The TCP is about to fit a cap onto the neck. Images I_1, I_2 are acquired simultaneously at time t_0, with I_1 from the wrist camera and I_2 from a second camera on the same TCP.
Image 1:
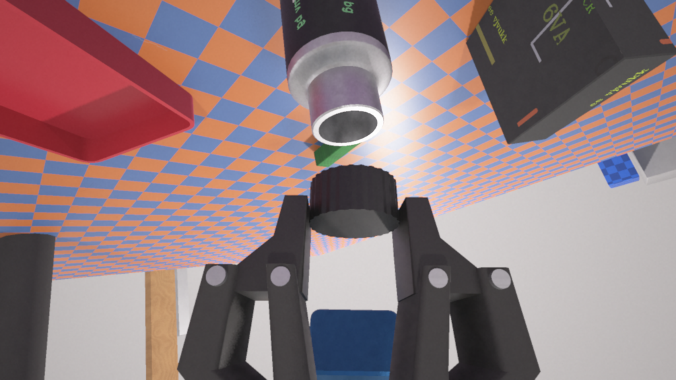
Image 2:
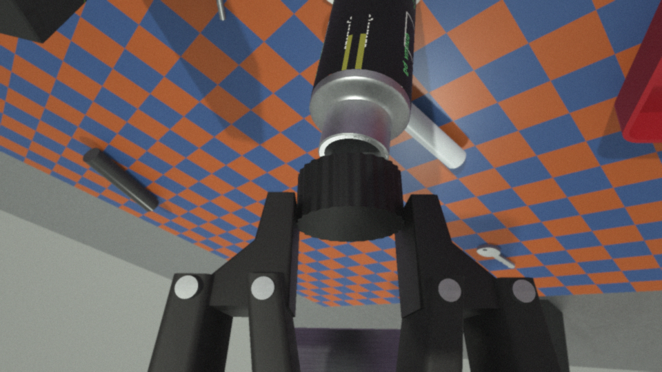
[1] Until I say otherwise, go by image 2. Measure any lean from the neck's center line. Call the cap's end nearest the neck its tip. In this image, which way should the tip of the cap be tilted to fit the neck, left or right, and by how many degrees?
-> Right, 8 degrees
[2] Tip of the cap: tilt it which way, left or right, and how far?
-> 8° to the right
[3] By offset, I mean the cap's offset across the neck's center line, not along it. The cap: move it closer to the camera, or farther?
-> Farther
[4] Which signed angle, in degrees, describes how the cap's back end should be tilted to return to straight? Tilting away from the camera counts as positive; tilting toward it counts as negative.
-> -5°
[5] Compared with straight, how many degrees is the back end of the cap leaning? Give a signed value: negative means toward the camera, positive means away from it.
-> +5°
